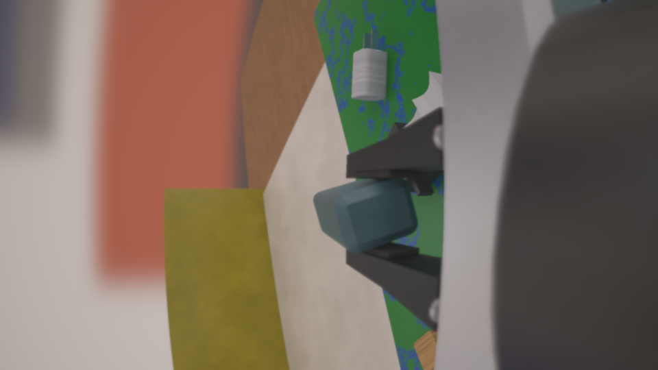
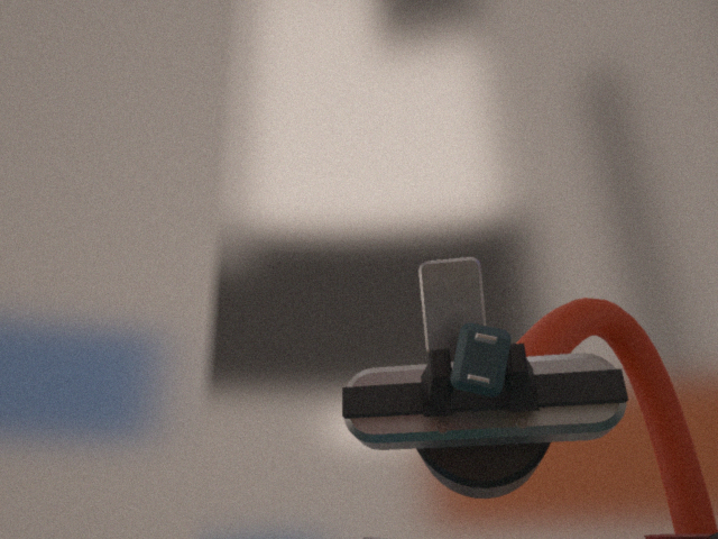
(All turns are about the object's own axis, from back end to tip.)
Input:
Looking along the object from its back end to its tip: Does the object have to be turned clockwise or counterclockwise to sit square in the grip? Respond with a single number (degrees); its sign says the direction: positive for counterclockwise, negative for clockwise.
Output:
-17

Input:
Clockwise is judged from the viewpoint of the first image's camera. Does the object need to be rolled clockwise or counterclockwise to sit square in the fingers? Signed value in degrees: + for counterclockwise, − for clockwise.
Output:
-17

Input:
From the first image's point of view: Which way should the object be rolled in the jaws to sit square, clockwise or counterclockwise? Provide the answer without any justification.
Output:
clockwise

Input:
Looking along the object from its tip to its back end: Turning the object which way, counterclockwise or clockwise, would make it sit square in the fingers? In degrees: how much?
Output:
counterclockwise, 17°
